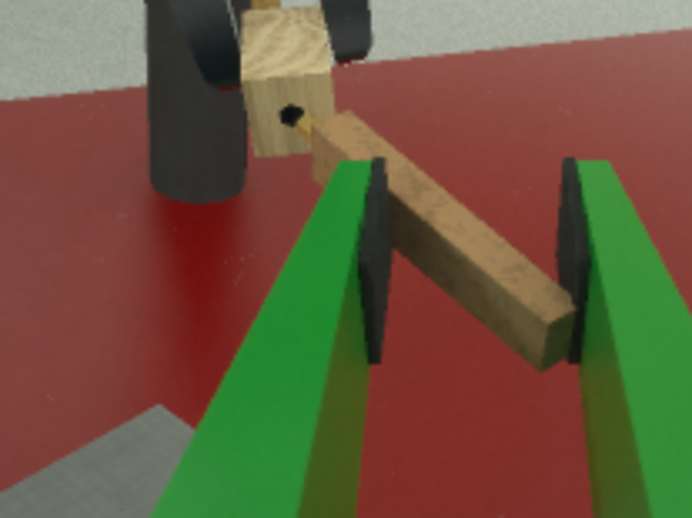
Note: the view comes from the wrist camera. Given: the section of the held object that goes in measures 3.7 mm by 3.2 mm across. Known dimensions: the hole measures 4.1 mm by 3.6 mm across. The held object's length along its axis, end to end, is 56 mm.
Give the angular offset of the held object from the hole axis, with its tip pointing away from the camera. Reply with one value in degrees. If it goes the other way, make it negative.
-1

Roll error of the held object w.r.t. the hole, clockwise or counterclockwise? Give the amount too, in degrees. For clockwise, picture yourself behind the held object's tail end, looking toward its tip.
Unclear from this view: somewhere between 36 degrees clockwise and 1 degree counterclockwise. A closer look or another angle would help.

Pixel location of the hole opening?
[292, 116]

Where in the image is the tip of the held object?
[305, 123]

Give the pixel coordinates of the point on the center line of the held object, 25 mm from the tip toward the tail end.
[404, 207]

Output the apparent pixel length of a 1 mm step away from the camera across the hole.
5.7

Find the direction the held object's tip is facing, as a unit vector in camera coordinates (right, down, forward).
[-0.64, -0.53, 0.56]

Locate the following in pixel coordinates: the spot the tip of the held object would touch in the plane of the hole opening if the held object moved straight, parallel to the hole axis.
[305, 118]
